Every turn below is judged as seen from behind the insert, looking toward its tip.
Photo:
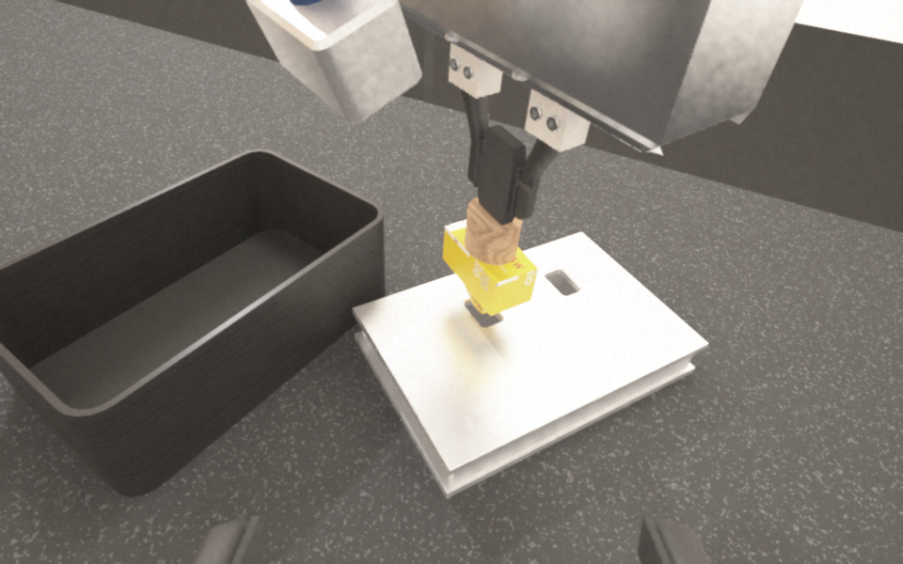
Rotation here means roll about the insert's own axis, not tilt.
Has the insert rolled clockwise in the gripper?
Yes

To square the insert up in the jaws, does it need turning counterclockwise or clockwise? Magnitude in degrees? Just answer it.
6 degrees counterclockwise
